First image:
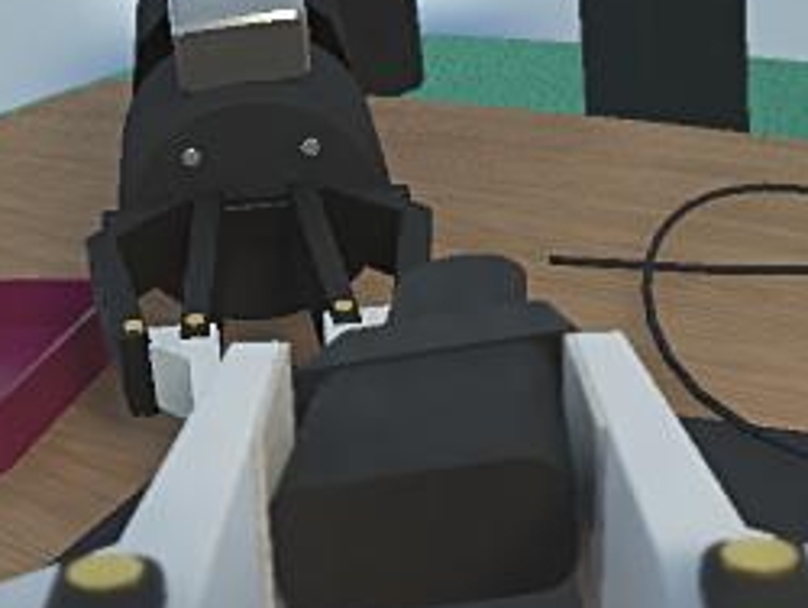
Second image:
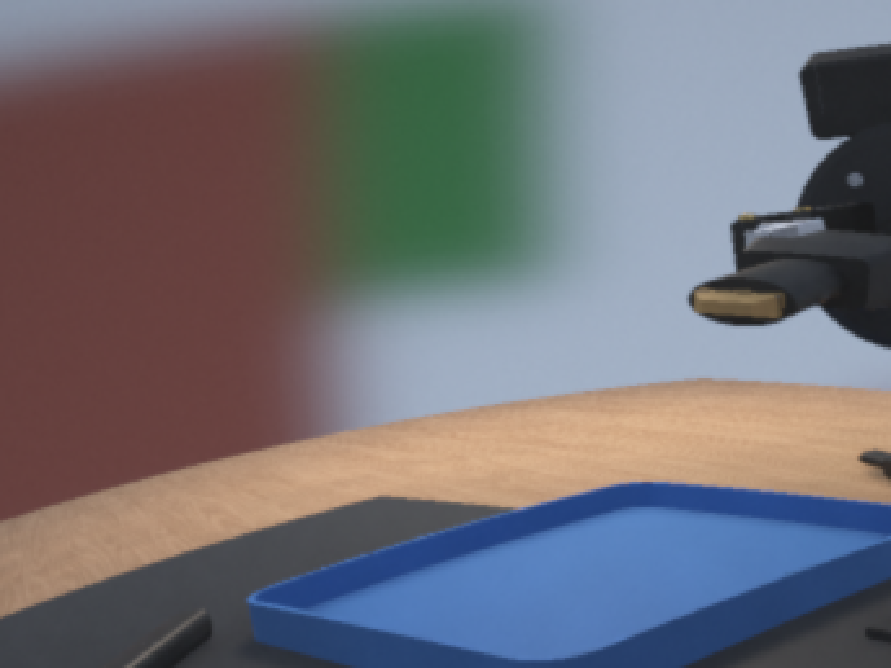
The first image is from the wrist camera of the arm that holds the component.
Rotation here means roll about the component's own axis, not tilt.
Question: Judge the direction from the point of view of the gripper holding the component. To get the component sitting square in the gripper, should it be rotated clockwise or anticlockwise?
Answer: clockwise
